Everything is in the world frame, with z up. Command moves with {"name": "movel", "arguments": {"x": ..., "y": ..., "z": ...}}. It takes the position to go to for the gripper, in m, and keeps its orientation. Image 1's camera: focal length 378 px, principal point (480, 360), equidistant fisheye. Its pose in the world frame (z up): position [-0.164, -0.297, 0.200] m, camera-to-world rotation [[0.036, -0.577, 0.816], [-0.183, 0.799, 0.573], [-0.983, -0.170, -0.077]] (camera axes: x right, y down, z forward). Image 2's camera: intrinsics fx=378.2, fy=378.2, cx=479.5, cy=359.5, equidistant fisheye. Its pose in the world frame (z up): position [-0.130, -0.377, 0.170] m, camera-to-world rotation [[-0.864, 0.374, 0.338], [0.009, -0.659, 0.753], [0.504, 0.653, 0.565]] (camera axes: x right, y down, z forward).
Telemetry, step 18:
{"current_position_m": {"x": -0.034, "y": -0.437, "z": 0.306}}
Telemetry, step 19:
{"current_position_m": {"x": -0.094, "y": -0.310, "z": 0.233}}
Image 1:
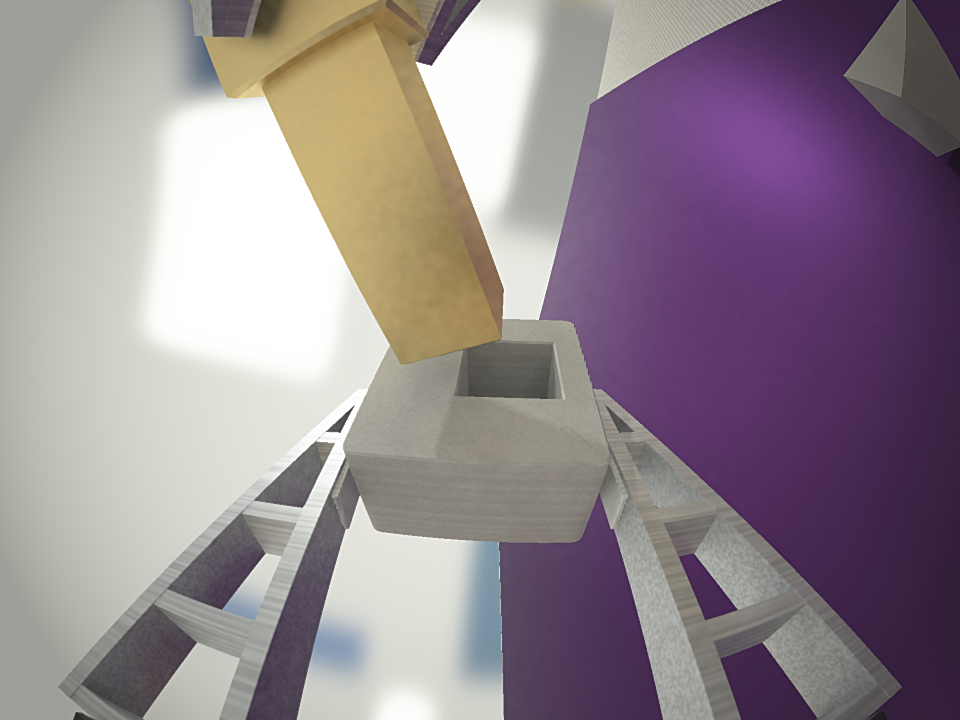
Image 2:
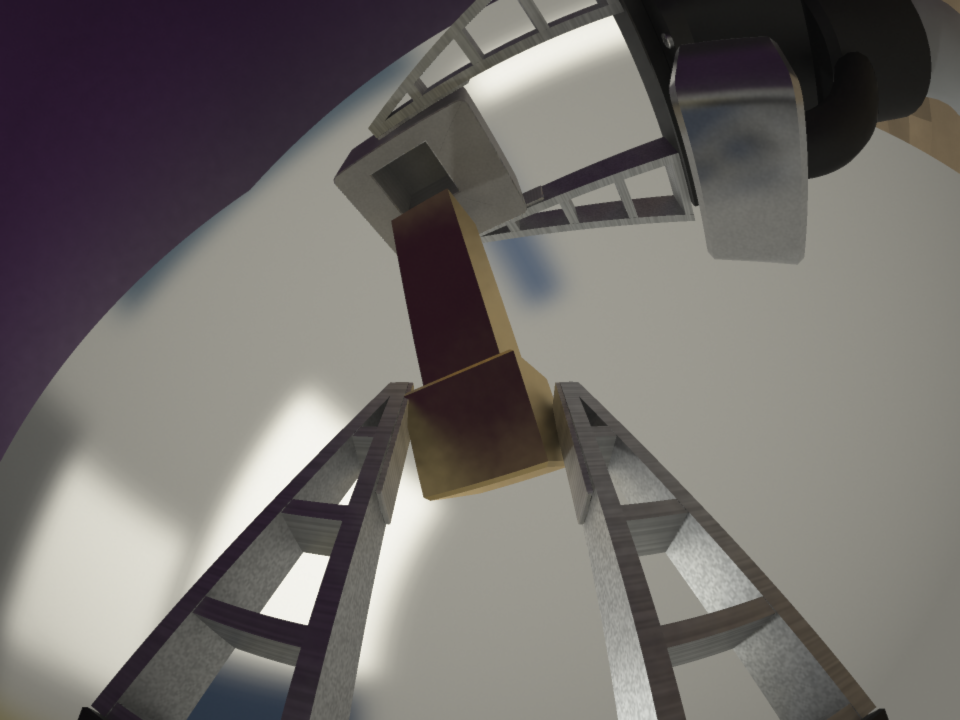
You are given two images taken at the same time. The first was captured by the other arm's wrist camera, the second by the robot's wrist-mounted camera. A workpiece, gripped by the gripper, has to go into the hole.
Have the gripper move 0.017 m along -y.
{"name": "movel", "arguments": {"x": -0.094, "y": -0.327, "z": 0.233}}
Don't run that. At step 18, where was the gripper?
{"x": -0.034, "y": -0.437, "z": 0.306}
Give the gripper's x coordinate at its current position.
-0.094
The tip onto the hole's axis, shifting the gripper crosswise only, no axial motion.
{"name": "movel", "arguments": {"x": -0.094, "y": -0.312, "z": 0.221}}
